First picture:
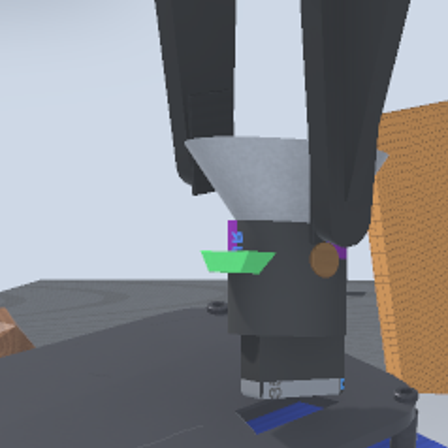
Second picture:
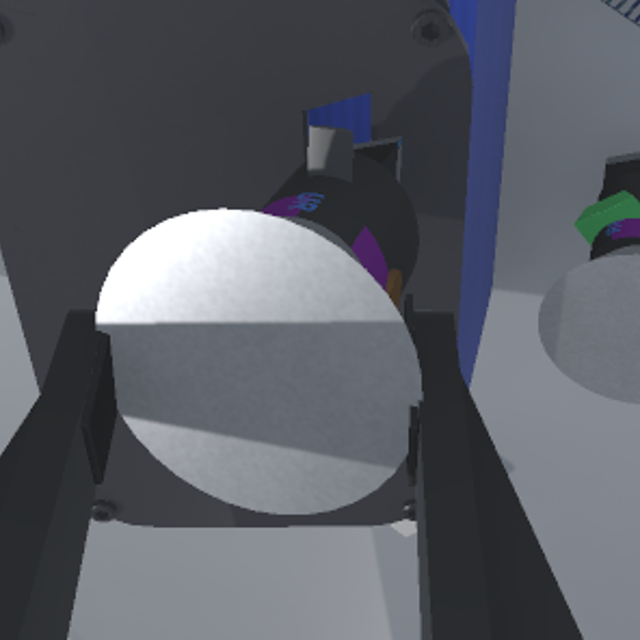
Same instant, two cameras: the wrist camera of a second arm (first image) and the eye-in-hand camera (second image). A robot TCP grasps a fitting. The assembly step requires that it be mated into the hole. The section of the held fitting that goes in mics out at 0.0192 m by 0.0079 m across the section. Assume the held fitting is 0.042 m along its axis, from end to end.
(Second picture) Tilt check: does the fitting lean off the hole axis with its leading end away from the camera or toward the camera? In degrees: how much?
14° away

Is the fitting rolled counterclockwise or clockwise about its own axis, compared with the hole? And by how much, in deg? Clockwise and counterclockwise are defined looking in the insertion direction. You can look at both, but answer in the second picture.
1° clockwise

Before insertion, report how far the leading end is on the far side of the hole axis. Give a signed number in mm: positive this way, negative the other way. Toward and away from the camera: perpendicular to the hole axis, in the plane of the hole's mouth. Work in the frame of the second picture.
3

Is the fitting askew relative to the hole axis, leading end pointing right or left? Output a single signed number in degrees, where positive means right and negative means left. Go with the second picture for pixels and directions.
16
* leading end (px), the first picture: (288, 394)
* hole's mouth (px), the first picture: (285, 407)
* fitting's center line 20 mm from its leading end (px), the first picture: (288, 279)
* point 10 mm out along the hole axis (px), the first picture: (285, 356)
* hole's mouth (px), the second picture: (339, 158)
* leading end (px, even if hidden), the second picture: (370, 199)
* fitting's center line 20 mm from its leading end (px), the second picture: (322, 268)
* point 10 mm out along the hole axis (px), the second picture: (338, 206)
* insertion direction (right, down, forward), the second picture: [0.01, -0.62, 0.78]
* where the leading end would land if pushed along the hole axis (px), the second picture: (369, 175)
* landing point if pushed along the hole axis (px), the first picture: (287, 419)
